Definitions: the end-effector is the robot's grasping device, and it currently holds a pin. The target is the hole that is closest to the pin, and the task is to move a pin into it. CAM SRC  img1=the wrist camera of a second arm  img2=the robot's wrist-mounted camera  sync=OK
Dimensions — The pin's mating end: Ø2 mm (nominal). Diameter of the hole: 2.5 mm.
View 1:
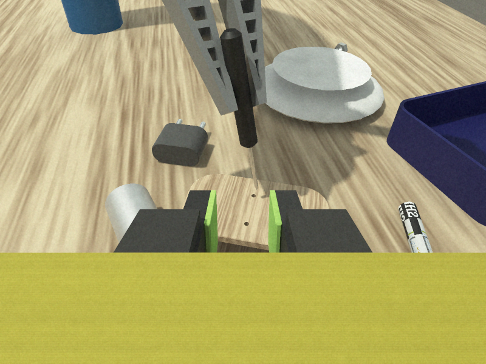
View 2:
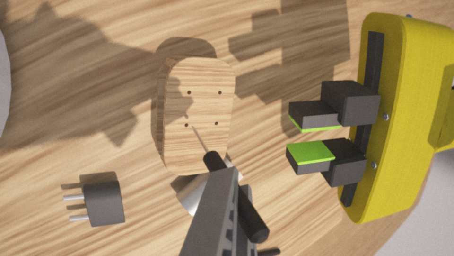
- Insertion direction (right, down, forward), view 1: [-0.02, 0.72, 0.69]
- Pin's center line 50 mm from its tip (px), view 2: [225, 181]
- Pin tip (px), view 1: [256, 190]
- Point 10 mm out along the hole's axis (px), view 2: [192, 130]
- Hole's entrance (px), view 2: [186, 125]

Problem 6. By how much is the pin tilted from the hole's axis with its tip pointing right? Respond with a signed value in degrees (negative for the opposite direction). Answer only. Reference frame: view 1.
+10

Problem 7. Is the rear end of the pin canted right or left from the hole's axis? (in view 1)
Left
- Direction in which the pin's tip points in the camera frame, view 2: [-0.41, -0.52, 0.75]
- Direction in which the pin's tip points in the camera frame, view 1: [0.15, 0.76, 0.63]

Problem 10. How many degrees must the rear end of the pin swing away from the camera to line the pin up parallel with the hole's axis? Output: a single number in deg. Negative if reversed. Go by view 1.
-3
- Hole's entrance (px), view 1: [253, 195]
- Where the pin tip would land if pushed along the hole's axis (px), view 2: [188, 122]
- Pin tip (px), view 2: [192, 125]
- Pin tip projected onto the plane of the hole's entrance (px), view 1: [256, 197]
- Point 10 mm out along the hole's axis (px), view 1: [254, 182]
